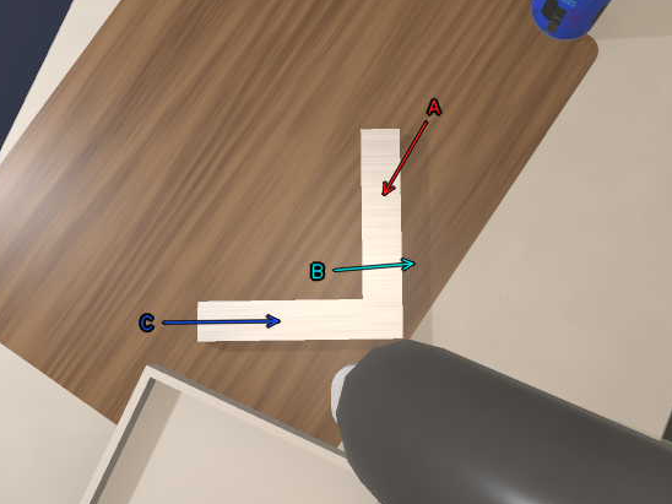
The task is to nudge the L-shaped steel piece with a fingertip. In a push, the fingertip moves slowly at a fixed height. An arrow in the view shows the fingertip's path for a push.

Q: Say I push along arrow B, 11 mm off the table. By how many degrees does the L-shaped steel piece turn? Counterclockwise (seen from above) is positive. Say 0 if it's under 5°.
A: 0
